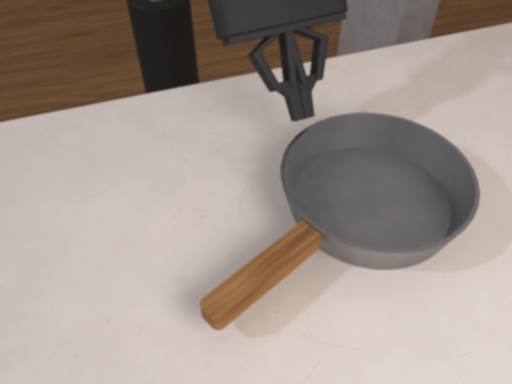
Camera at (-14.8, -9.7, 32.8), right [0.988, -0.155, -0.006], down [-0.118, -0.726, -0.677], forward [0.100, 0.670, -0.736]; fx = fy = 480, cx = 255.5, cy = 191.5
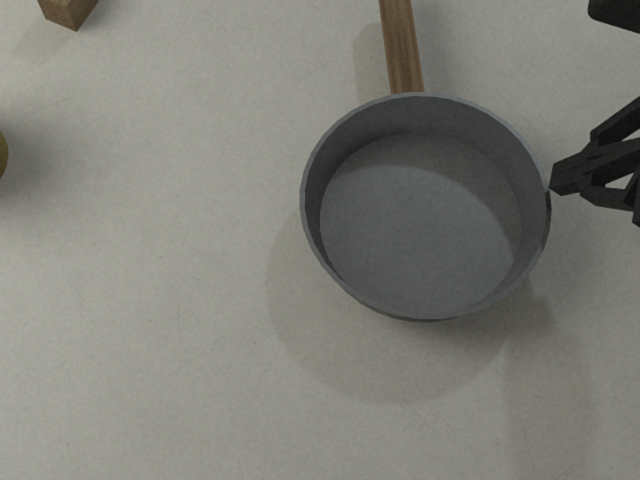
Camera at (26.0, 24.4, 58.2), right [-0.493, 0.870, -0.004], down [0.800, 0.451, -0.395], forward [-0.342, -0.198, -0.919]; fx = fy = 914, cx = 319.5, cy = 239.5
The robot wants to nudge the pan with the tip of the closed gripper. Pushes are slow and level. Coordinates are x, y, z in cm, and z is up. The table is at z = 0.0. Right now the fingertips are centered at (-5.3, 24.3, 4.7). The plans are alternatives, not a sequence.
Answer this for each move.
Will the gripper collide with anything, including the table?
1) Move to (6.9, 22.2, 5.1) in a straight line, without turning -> No
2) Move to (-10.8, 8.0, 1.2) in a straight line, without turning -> Yes
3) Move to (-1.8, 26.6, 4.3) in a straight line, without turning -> No
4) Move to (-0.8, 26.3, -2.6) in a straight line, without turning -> Yes
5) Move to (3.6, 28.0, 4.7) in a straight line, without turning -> No
